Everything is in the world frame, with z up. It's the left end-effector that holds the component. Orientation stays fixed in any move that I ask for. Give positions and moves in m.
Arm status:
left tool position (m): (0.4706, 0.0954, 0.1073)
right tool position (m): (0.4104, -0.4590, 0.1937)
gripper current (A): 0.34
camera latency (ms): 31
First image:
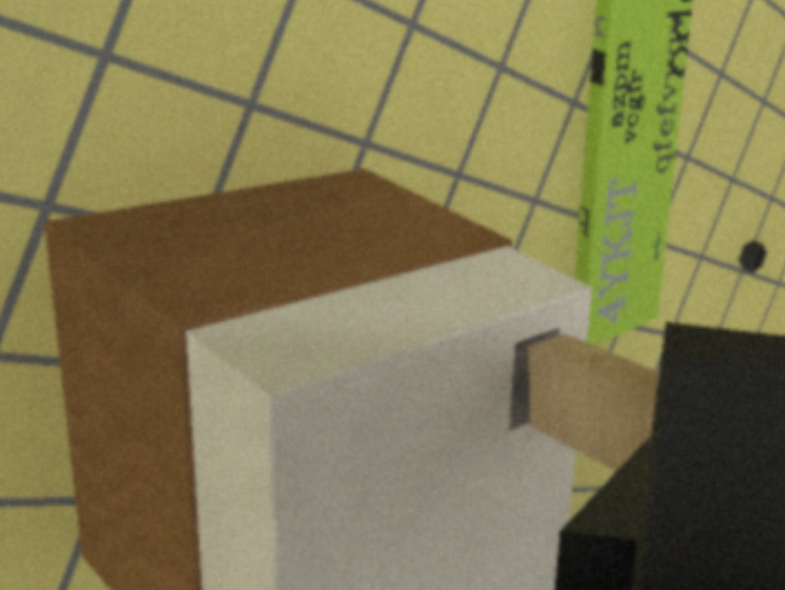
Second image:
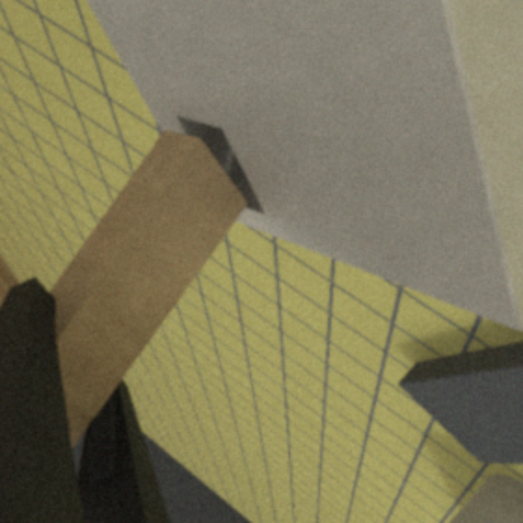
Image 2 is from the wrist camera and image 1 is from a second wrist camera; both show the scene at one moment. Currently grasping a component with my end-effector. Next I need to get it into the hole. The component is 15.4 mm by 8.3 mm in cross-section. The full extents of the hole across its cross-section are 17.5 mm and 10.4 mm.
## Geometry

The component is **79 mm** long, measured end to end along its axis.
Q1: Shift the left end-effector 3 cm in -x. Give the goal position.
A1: (0.4406, 0.0954, 0.1073)
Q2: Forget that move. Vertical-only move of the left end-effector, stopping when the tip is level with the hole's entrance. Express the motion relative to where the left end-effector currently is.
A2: (0.0000, 0.0000, -0.0012)
